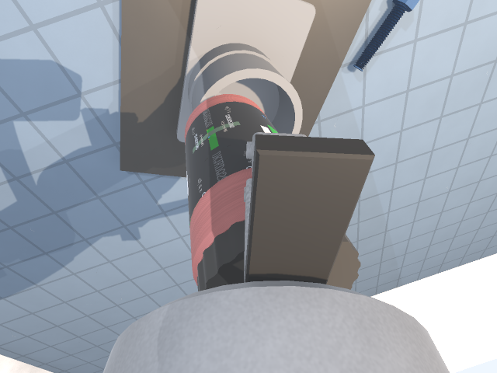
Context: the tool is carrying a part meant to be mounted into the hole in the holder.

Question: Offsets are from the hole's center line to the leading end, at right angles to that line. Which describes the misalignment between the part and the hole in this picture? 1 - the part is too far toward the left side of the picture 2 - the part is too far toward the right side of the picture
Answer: 1
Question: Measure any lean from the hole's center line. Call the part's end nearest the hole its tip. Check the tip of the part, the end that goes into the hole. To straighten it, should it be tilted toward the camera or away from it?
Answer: Toward the camera
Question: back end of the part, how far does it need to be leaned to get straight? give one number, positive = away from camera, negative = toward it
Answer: +2.8°
